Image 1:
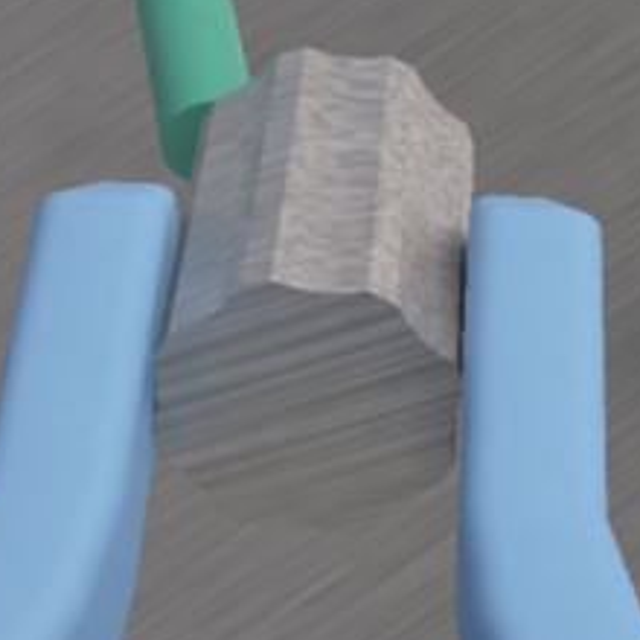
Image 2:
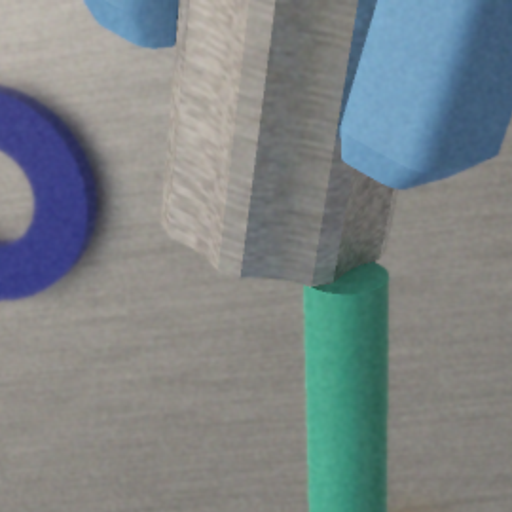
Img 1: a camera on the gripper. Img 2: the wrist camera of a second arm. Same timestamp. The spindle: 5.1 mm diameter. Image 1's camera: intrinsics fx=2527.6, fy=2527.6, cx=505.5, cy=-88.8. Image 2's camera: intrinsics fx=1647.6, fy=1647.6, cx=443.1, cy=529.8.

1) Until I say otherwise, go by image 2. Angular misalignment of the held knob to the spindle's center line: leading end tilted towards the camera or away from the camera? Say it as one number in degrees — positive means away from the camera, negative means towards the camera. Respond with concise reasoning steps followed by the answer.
If it were straight, the held knob would be seen about 66° from end-on
It's seen about 57° from end-on
Its rear end leans 66 - 57 = 9° towards the camera, so its leading end points away from the camera
=> +9
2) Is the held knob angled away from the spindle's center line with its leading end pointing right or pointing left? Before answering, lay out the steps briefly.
Leading end at [274, 220]
10 mm back along its center line: [295, 72]
If it were straight, that would be at [268, 58]
The difference has a component of 26.4 px right
At about 17.52 px/mm, that's 26.4 / 17.52 = 1.5 mm
Its rear end leans asin(1.5 / 10) = 9° that way, so its leading end points left
=> left
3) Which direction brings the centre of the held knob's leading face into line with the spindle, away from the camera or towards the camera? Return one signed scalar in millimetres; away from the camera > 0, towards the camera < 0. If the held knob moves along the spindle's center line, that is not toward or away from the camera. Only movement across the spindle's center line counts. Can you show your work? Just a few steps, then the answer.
Image 2: leading end at [274, 220], spindle at [346, 275]
Image 1: leading end at [335, 163], spindle at [211, 142]
Let g be the gap along the axis, d the offset away from image 2's camera, and s the offset to the right in image 2
s ≈ -4.2 mm
In image 2 it looks 3.3 mm out along the axis: 0.9 g + 0.43 d + 0.01 s = 3.3
In image 1 it looks 5.9 mm across the axis (right is positive): 0.51 d - 0.86 s = 5.9
Solving: g = 1.6 mm, d = 4.5 mm
=> -4.5
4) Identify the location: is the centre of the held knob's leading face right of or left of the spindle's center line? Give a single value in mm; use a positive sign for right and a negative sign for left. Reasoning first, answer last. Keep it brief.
Leading end at [274, 220], spindle at [346, 275]
Gap along the axis ≈ 1.6 mm
Pushed straight on, it lands at [275, 244]
Its miss has a component of 70.1 px left
Scale that way ≈ 16.55 px/mm
Offset = 70.1 / 16.55 = 4.2 mm
=> -4.2
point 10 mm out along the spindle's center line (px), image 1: [236, 263]
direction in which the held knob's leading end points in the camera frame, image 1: [0.01, -0.47, 0.88]
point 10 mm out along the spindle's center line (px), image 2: [344, 112]
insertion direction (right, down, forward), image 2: [-0.03, 0.83, 0.56]
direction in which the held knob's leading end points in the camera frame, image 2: [-0.19, 0.71, 0.67]
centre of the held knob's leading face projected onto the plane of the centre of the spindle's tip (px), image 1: [330, 145]
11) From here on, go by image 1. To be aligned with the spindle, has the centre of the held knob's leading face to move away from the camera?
no
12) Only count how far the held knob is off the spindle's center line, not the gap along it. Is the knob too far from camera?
Yes
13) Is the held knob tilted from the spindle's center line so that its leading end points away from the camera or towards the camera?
away
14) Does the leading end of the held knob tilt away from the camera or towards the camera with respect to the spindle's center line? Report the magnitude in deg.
away, 5°
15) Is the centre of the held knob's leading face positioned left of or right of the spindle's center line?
right
